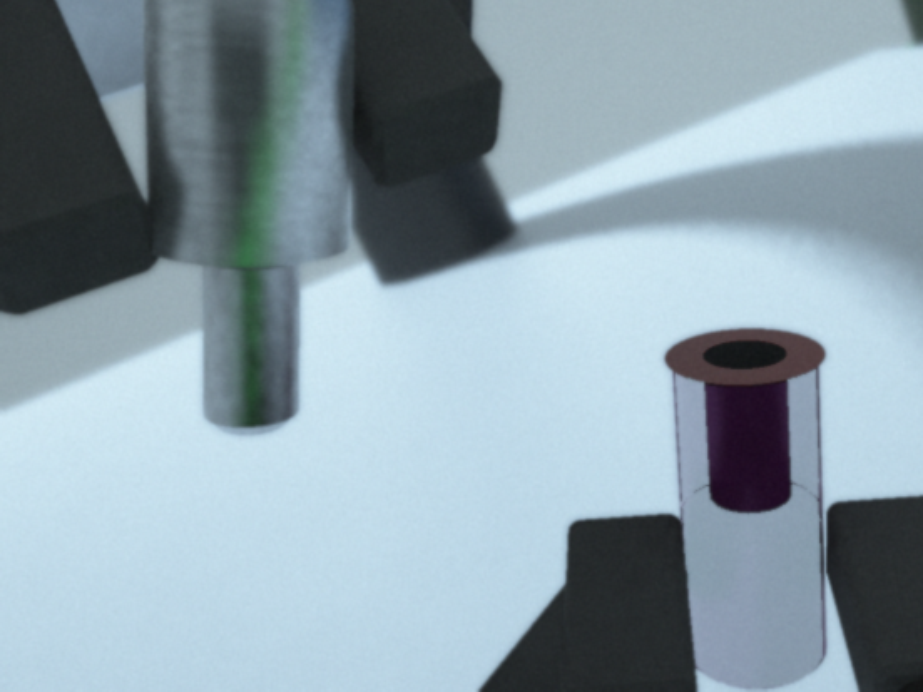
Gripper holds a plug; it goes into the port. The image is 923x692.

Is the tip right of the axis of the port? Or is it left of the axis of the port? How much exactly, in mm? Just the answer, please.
32 mm left

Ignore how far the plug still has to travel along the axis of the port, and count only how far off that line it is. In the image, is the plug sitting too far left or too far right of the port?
Left

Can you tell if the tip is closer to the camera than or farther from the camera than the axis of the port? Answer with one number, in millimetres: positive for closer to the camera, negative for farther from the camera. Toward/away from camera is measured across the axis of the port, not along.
+11

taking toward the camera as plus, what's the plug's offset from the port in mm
+11 mm

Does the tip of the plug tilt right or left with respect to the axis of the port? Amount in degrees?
7° left

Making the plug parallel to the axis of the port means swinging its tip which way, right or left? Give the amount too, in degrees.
7° right
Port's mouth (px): (744, 354)
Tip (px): (252, 424)
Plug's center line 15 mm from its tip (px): (251, 177)
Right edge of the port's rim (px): (785, 350)
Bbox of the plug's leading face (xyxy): [218, 412, 285, 436]
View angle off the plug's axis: 69°
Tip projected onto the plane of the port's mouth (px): (258, 470)
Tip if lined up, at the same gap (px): (743, 315)
